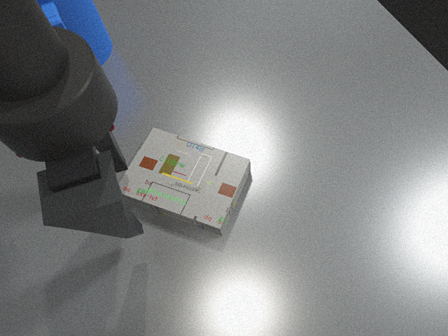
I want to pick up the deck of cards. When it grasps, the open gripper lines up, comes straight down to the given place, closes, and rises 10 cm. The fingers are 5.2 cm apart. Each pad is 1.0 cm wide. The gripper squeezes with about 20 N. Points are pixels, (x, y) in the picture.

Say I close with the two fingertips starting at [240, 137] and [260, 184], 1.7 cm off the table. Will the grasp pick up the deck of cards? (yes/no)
no
